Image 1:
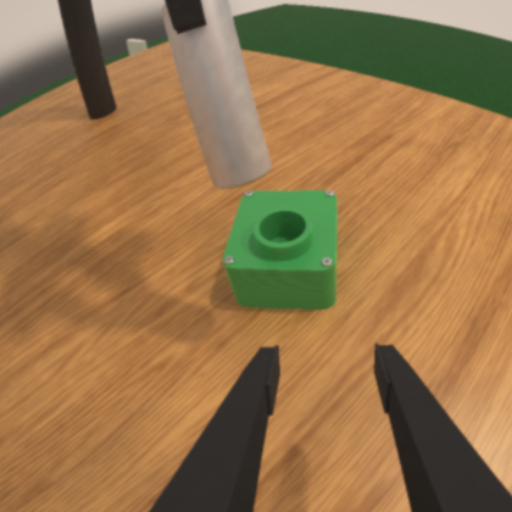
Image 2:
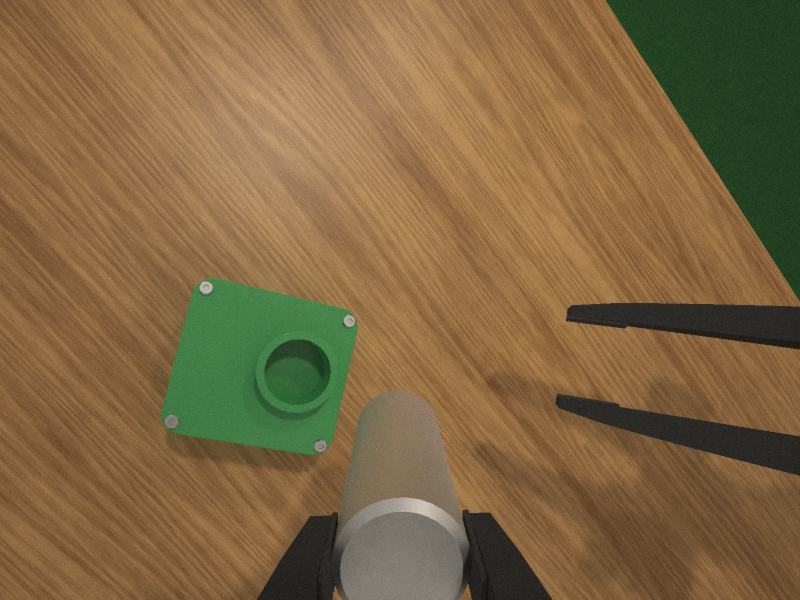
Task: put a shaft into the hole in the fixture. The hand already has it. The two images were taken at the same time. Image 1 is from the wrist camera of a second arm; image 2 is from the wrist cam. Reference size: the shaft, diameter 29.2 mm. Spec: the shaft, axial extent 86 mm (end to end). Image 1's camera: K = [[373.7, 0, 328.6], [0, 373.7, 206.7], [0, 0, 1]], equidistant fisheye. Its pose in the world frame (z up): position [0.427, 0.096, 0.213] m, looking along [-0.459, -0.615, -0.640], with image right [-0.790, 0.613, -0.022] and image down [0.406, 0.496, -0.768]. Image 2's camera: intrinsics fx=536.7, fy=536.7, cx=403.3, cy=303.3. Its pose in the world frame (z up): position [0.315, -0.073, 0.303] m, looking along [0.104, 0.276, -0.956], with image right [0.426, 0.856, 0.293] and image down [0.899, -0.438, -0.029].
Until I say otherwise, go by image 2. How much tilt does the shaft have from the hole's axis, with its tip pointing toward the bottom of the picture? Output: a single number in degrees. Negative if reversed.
-7.9

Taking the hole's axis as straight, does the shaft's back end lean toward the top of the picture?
No
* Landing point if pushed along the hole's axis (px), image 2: (361, 403)
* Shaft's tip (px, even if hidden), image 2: (397, 428)
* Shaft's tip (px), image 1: (243, 177)
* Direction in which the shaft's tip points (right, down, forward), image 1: [0.21, 0.88, 0.43]
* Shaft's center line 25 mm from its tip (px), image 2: (398, 454)

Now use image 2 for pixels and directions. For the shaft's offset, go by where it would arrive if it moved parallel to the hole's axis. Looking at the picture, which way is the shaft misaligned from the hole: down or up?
Down

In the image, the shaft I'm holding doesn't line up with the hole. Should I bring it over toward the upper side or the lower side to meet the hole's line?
upper

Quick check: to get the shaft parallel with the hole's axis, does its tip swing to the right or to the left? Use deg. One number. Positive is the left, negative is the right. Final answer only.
15.6
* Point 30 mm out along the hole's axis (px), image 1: (277, 188)
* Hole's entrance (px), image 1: (282, 226)
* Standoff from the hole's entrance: 60 mm
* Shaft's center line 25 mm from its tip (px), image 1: (227, 126)
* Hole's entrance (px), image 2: (298, 372)
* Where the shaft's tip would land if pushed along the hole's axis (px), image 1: (261, 263)
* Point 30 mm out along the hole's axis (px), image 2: (305, 379)
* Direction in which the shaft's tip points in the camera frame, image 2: [-0.02, -0.11, 0.99]
